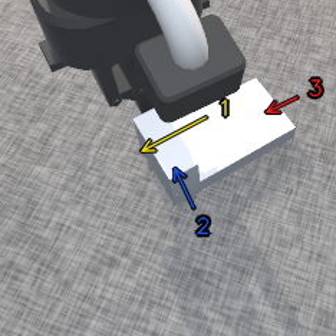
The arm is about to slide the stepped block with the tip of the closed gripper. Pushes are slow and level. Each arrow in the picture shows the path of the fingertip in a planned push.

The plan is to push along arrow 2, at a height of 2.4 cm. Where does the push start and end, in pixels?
From (193, 208) to (175, 168)

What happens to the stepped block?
It slides, and turns clockwise by about 20° (seen from above).
